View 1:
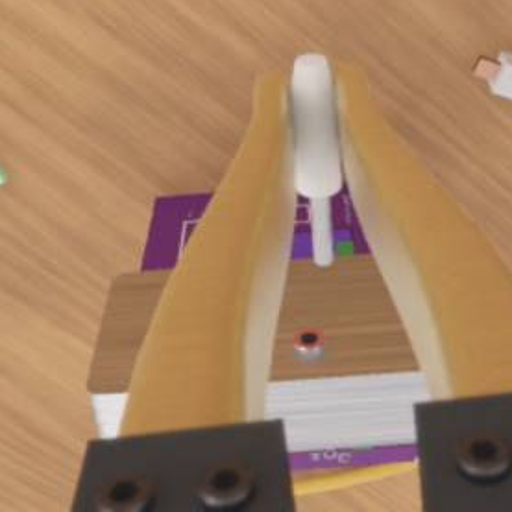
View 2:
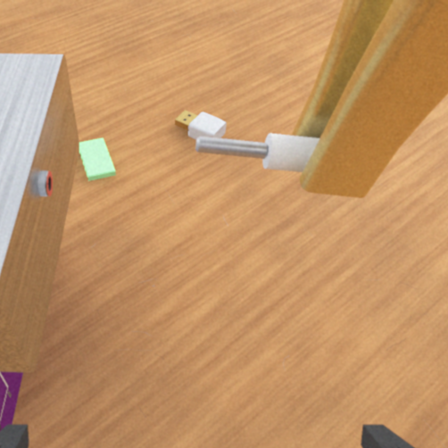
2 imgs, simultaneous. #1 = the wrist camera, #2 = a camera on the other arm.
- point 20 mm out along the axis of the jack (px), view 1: (302, 276)
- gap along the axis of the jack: 41.4 mm
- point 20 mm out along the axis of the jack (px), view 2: (118, 185)
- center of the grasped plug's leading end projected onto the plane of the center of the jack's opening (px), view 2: (31, 141)
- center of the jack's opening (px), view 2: (49, 183)
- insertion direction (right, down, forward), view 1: [0.08, 0.88, 0.47]
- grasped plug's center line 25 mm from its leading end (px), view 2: (294, 153)
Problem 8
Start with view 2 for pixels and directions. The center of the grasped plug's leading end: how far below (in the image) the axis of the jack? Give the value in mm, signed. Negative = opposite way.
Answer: -11.3
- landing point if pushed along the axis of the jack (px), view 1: (337, 403)
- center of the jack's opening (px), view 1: (309, 338)
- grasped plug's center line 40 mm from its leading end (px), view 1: (312, 85)
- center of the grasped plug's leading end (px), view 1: (324, 261)
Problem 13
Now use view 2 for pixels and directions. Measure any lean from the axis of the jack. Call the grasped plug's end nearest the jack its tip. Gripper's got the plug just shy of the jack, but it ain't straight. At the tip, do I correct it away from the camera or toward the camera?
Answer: Away
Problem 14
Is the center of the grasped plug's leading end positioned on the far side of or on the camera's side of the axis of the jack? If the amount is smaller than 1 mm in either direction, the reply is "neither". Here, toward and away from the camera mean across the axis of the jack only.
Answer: camera's side
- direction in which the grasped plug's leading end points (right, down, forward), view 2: [-1.00, -0.10, -0.03]
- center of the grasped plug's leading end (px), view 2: (195, 144)
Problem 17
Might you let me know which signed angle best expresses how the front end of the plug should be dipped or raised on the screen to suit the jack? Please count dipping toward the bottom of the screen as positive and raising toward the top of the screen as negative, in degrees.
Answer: +5°
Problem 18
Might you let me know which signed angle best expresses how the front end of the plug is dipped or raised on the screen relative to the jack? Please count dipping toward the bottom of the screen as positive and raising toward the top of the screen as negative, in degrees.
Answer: -5°
